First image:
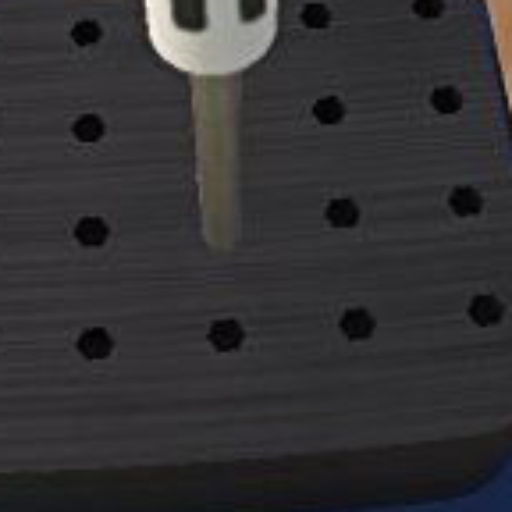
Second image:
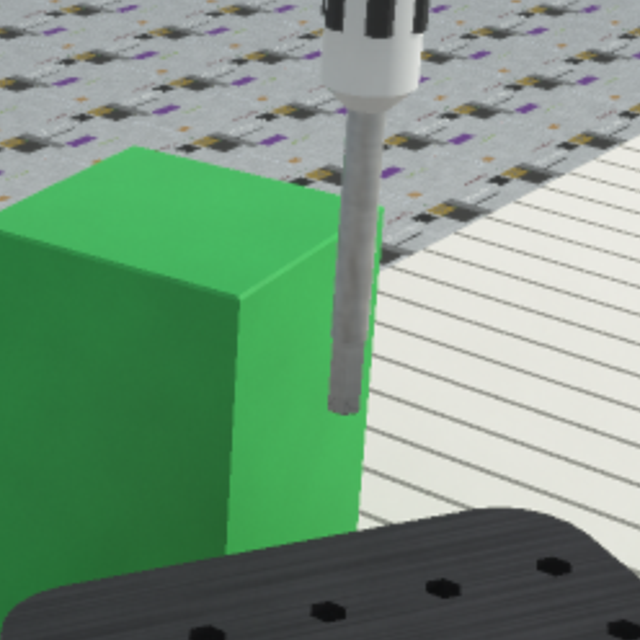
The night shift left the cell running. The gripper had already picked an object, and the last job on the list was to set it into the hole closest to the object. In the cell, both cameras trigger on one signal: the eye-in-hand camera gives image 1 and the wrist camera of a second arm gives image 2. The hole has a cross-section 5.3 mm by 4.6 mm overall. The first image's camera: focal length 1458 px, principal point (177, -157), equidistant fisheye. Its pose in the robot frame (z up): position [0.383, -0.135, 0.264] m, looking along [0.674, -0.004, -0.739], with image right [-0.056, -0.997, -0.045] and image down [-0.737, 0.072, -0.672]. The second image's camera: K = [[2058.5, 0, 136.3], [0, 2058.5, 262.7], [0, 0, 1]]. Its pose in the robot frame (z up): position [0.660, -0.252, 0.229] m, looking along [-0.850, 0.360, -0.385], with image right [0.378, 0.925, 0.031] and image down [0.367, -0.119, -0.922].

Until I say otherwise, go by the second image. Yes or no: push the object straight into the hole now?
Yes. It's lined up and straight, so push it straight in.
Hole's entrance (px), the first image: (226, 335)
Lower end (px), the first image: (222, 236)
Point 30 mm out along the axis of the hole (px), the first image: (222, 233)
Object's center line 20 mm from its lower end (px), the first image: (218, 148)
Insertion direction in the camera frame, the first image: [0.05, 0.67, 0.74]
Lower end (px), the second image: (343, 408)
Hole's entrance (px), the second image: (328, 611)
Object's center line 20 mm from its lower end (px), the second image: (355, 260)
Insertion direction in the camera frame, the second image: [-0.03, 0.92, 0.39]
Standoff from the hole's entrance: 29.5 mm
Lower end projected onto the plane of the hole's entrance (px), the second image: (327, 611)
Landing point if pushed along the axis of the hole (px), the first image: (226, 336)
